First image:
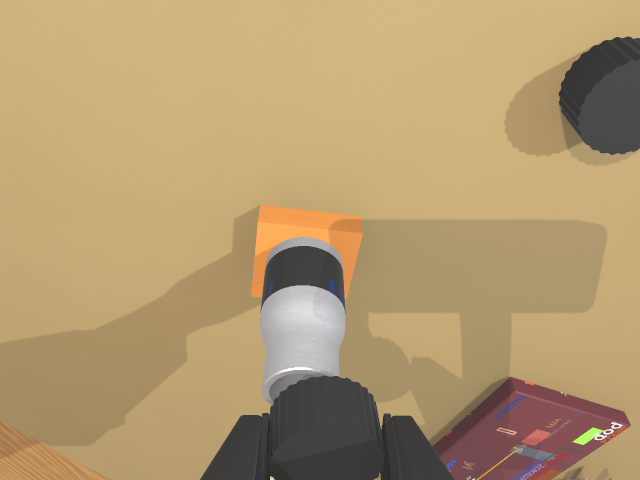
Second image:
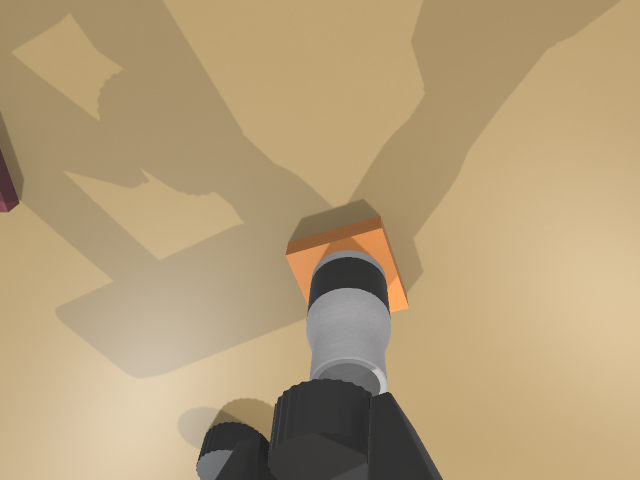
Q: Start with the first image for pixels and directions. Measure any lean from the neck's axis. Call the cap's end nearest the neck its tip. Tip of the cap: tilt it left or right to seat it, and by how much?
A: Right by 3°
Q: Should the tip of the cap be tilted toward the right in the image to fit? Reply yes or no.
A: yes
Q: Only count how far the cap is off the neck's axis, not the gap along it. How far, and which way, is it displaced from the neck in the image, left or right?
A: 5.1 mm right
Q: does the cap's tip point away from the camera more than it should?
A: yes
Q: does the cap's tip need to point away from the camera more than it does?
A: no
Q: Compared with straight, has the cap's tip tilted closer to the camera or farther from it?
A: Farther from the camera.
